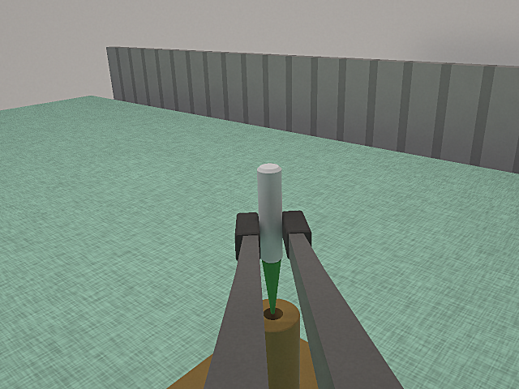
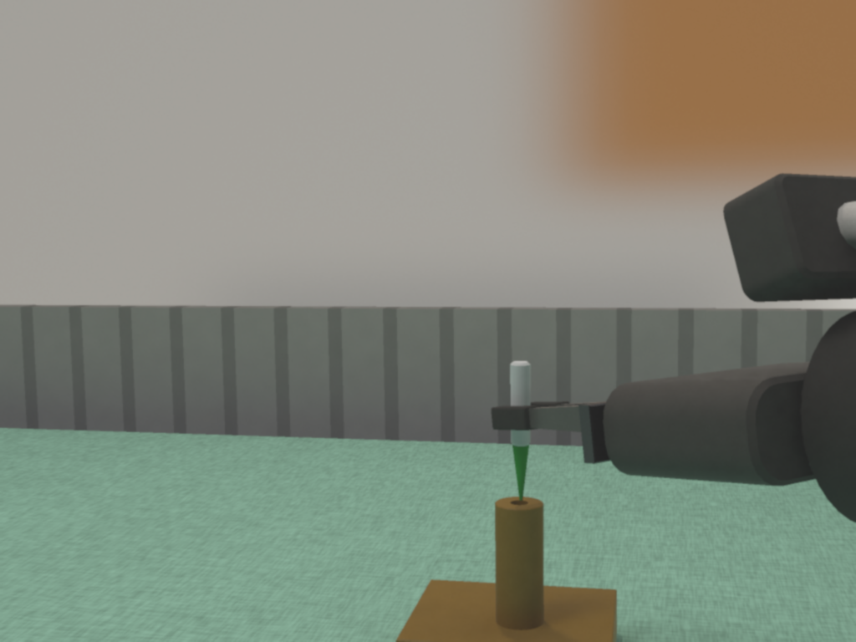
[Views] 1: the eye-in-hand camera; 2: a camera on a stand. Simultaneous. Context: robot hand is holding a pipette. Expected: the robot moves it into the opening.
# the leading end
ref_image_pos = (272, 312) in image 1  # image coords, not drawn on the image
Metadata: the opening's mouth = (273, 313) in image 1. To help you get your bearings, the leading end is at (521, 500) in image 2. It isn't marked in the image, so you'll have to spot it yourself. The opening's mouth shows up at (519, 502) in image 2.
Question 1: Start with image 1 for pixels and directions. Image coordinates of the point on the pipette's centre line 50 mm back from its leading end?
(269, 191)
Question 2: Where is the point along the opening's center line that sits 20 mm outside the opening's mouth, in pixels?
(272, 268)
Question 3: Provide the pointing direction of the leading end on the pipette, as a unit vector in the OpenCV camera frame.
[0.03, 0.93, 0.37]
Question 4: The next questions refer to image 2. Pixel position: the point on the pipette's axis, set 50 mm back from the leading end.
(520, 383)
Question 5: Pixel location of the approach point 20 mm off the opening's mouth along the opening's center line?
(518, 456)
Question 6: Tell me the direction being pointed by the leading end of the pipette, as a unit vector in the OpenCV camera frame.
[0.01, 0.99, 0.10]
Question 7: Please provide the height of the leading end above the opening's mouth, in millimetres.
1.6 mm
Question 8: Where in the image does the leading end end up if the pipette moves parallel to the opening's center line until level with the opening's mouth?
(521, 503)
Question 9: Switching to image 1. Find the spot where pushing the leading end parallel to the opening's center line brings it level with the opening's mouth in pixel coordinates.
(272, 316)
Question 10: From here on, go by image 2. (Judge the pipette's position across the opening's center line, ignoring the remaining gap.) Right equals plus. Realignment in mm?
-0.8 mm
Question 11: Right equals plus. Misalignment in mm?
0.8 mm
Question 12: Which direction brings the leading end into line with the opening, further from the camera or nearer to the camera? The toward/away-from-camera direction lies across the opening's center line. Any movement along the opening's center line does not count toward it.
further
